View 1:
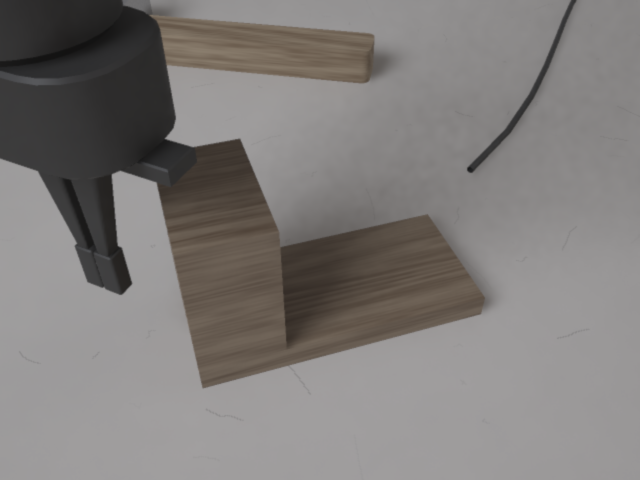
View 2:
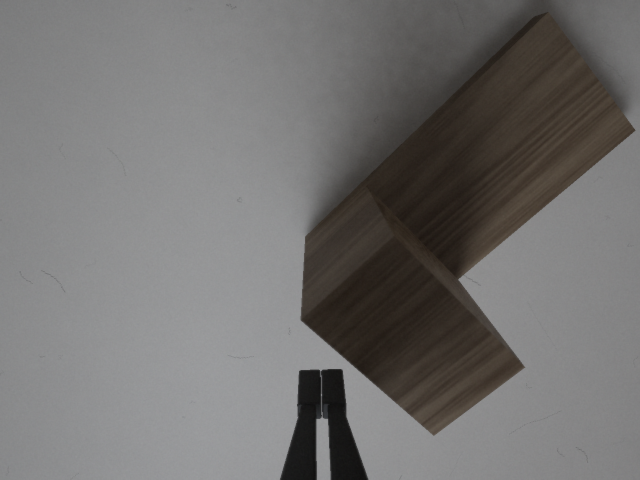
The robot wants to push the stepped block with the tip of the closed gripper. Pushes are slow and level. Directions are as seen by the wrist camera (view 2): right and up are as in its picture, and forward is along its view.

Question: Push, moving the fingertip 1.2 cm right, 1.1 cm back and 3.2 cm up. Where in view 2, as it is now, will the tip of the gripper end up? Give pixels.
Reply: (355, 295)

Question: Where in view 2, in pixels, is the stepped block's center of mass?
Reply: (422, 251)

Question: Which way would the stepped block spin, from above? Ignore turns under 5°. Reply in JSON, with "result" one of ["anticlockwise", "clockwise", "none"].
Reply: {"result": "clockwise"}

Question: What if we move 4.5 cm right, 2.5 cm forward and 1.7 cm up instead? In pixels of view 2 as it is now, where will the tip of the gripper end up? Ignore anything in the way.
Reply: (425, 319)
